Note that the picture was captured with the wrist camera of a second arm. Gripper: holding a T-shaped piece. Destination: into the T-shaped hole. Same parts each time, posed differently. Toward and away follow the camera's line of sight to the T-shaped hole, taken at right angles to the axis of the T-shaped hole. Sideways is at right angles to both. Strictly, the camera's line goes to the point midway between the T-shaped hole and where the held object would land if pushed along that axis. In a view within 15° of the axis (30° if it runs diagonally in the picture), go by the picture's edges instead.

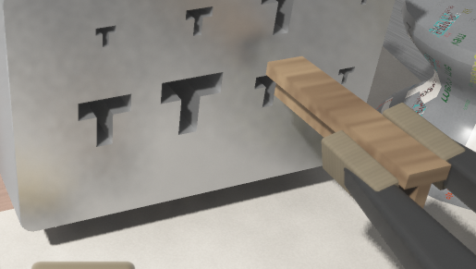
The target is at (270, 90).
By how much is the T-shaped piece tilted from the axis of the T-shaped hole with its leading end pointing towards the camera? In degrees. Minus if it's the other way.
-2
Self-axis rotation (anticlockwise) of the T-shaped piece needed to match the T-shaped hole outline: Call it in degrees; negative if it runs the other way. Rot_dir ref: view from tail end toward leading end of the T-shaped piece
1
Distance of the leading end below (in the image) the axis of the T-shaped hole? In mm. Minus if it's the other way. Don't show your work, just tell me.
-5.9
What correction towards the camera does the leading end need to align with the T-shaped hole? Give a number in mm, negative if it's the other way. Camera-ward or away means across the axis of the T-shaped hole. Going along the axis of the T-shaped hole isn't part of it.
-9.8
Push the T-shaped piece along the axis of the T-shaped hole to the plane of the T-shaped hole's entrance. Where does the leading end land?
(267, 63)

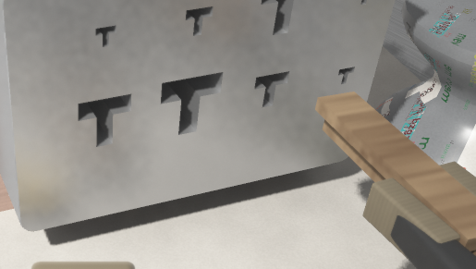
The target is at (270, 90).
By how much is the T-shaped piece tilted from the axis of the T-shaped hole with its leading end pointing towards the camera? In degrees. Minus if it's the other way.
-2
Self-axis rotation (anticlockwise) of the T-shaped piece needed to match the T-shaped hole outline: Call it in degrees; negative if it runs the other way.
0
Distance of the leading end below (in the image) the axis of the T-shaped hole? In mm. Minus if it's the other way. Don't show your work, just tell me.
-8.0
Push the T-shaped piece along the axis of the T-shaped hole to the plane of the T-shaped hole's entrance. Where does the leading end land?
(284, 71)

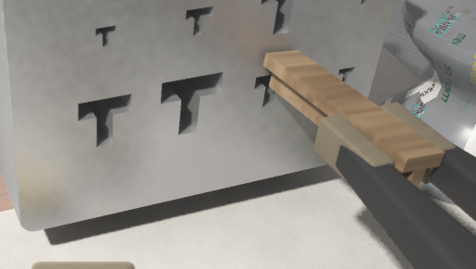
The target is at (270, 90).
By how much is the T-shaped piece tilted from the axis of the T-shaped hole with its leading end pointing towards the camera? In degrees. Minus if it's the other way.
0
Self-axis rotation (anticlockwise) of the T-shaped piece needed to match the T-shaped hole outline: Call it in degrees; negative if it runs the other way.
6
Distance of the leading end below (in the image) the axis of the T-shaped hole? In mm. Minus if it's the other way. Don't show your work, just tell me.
-6.9
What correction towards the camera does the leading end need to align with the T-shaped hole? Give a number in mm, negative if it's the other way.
-5.8
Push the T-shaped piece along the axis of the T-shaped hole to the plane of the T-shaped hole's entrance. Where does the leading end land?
(275, 67)
